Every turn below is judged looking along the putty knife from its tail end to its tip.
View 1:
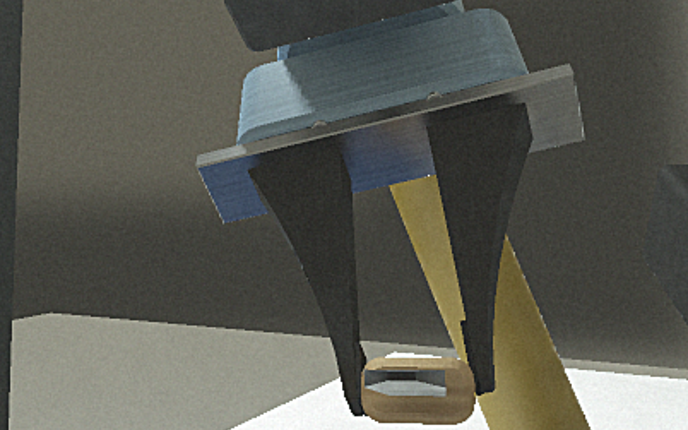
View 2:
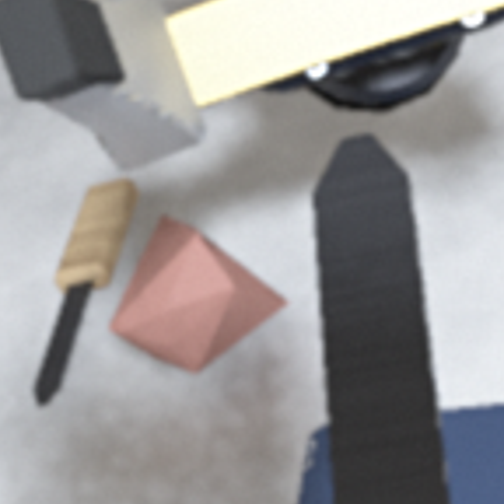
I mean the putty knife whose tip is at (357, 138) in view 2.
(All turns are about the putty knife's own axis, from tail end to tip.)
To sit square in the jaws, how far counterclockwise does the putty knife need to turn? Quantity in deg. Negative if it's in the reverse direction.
-10
